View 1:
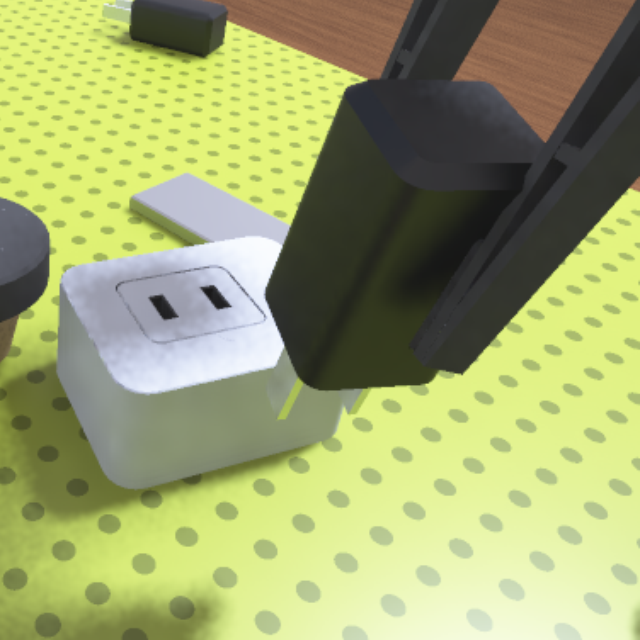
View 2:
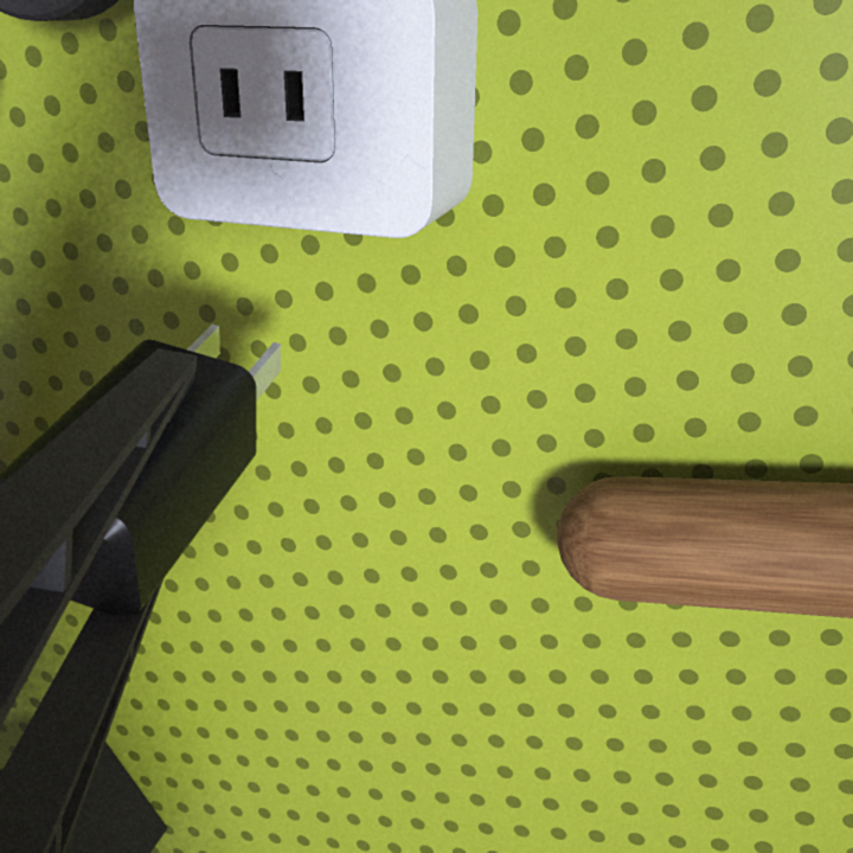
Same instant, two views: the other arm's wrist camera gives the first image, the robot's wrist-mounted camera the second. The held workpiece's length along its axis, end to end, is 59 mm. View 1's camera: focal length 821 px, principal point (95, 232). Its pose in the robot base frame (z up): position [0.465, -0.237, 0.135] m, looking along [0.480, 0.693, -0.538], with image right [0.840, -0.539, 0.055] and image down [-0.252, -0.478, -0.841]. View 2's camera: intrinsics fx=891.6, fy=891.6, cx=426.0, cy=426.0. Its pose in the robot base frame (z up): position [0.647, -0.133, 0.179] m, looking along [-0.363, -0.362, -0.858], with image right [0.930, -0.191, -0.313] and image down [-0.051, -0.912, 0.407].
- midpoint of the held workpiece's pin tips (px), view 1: (309, 402)
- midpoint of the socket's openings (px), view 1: (189, 301)
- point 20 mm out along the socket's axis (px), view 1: (201, 224)
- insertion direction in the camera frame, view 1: [-0.05, 0.84, 0.54]
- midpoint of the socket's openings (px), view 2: (262, 94)
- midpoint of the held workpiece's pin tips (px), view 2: (247, 346)
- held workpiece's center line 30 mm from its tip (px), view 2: (164, 439)
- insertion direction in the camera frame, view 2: [0.31, -0.41, 0.86]
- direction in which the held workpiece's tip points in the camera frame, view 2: [0.30, -0.58, 0.76]
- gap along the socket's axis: 1.1 cm
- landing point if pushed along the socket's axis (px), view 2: (274, 328)
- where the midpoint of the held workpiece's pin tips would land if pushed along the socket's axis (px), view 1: (297, 449)
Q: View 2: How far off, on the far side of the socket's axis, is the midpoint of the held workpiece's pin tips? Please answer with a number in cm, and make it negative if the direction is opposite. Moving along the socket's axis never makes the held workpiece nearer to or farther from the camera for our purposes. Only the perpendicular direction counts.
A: 1.9
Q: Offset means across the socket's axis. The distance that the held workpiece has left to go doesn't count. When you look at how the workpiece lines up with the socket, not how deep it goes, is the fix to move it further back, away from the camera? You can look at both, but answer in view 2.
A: No
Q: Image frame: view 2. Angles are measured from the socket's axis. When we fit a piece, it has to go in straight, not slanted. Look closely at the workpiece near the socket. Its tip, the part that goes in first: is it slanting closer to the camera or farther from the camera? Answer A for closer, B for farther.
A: A
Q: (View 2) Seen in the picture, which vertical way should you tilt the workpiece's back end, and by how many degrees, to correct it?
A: Up, 10.5°
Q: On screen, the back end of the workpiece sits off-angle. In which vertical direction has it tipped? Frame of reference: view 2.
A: Down
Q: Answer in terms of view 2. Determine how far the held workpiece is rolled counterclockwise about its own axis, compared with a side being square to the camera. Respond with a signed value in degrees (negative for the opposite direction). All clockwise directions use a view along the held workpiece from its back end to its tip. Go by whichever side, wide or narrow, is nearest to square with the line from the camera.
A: 32.9
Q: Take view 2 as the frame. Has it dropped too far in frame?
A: Yes
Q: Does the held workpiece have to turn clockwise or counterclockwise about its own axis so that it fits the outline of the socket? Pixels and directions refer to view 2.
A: counterclockwise
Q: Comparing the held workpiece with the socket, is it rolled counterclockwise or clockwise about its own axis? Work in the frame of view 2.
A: clockwise
